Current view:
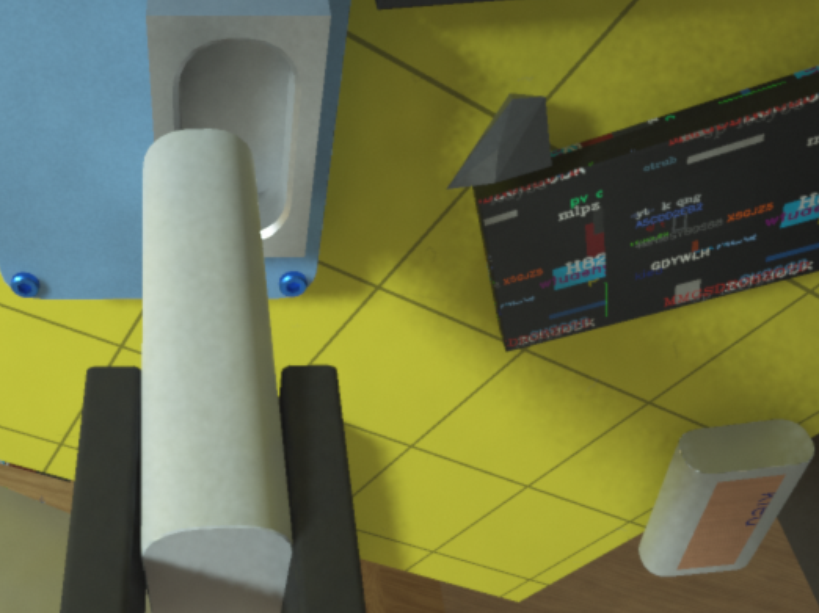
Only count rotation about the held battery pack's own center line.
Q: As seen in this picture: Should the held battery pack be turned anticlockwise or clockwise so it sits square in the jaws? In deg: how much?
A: Anticlockwise, 0.1°
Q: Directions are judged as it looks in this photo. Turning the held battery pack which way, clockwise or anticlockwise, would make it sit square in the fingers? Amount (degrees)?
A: Anticlockwise, 0.1°
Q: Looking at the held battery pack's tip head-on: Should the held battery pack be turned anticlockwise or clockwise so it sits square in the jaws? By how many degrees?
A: Clockwise, 0.1°
